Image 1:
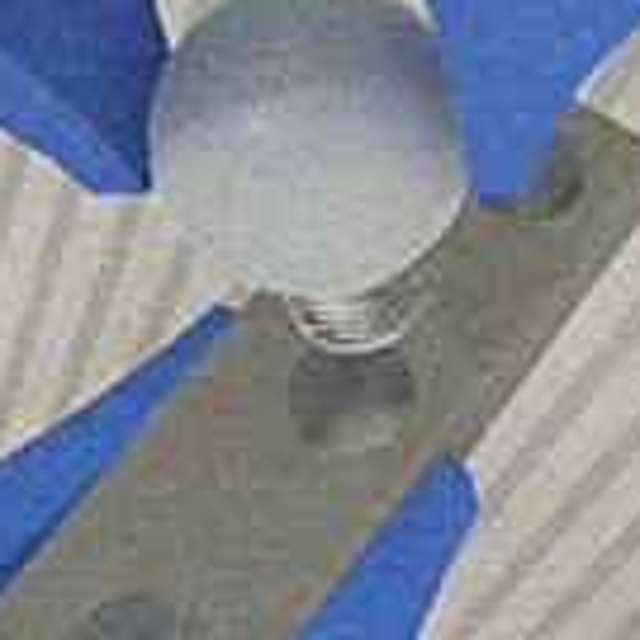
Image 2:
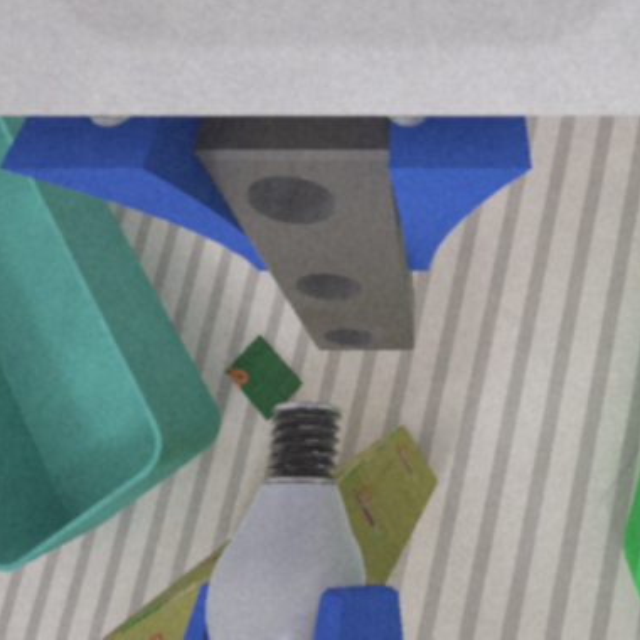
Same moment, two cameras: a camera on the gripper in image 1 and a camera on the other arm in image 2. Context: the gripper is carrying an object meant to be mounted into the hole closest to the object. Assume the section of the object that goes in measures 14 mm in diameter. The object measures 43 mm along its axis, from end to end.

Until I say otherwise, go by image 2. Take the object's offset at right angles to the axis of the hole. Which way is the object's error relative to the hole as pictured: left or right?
Left
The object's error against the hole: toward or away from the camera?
Away
